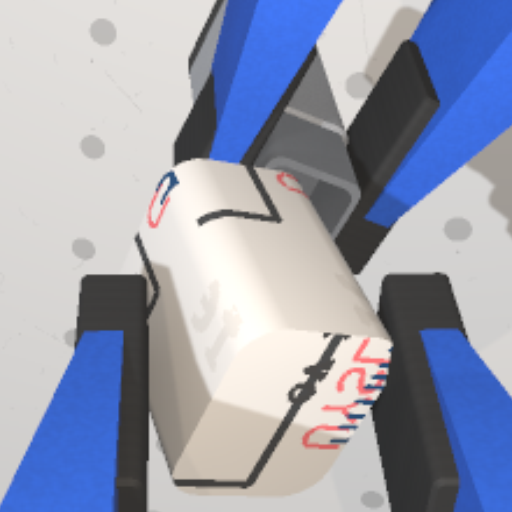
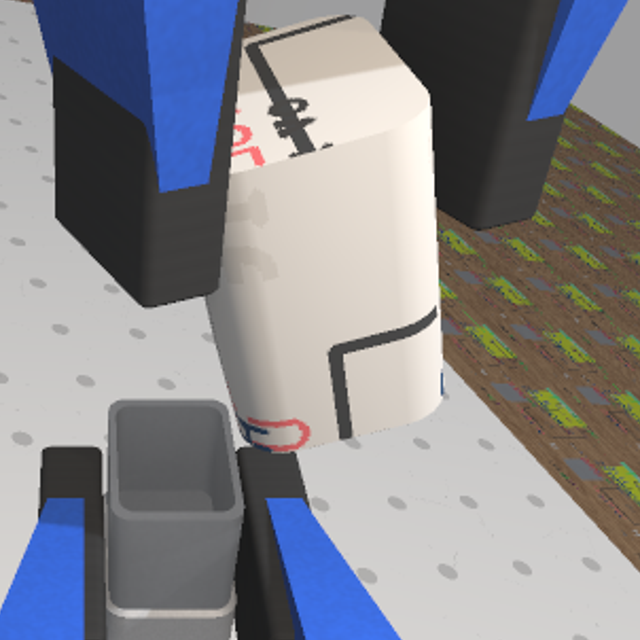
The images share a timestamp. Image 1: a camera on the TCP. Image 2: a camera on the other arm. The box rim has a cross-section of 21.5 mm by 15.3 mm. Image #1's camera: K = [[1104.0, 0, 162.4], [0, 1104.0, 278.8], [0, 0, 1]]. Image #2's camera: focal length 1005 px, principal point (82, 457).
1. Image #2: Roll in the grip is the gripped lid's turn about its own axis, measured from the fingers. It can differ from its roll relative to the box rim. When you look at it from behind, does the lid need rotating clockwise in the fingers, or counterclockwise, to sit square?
counterclockwise
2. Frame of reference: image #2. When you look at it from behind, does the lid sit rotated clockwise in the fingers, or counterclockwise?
clockwise
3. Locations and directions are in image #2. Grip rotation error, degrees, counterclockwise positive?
-21.6°
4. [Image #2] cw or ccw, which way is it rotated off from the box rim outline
ccw
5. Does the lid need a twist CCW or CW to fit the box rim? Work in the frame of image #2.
It needs a 3.6° twist CW.
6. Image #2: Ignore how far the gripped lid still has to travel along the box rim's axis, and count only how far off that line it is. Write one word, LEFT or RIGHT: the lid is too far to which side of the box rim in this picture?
RIGHT
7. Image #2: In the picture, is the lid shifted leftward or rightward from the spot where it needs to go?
It's shifted rightward.
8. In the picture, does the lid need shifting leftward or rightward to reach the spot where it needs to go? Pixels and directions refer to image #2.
It needs shifting leftward.
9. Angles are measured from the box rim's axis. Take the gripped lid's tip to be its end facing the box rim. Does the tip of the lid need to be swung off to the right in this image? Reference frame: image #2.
No.
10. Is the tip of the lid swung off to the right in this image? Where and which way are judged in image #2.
Yes.
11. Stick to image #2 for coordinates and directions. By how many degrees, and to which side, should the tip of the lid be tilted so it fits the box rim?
15.3° to the left
